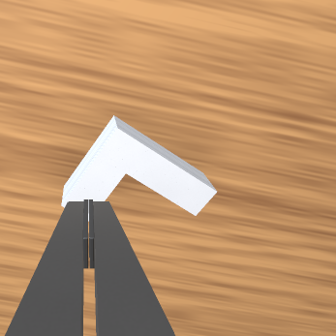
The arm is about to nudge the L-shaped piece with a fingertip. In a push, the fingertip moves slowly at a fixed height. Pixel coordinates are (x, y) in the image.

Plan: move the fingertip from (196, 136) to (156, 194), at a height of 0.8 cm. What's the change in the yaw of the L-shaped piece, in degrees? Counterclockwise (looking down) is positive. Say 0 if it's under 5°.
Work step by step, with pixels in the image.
In the image, it goes mostly down.
The center of mass is at (132, 170). Projected to the push's height, it's at (131, 166).
The push's line passes right of the center of mass.
Pushing down, right of the center of mass, turns it clockwise.
Answer: -41
